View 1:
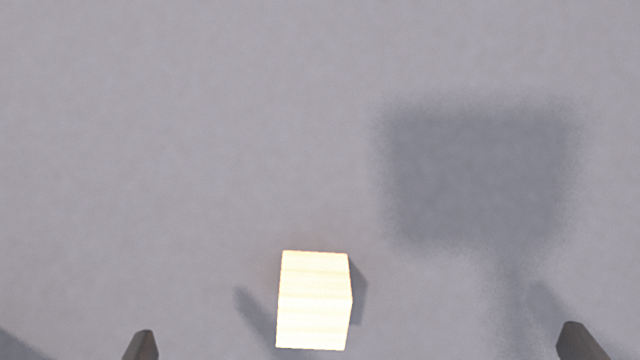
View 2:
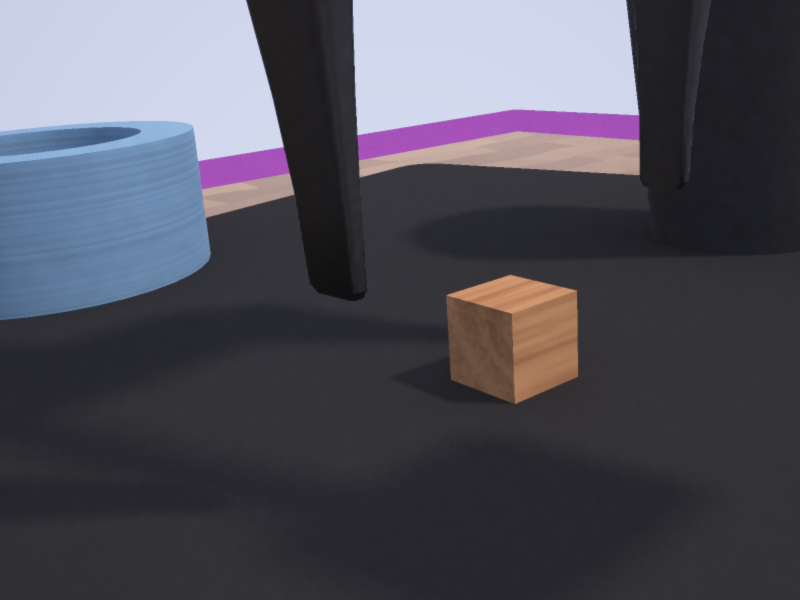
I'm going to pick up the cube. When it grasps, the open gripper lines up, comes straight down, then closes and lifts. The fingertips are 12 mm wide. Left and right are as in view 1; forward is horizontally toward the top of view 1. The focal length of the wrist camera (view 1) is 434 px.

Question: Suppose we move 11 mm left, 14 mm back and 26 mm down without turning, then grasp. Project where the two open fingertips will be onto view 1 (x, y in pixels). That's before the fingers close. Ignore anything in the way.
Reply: (154, 305) and (470, 299)

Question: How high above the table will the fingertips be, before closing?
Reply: 13 mm

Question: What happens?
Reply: It's held firmly, and lifts cleanly.
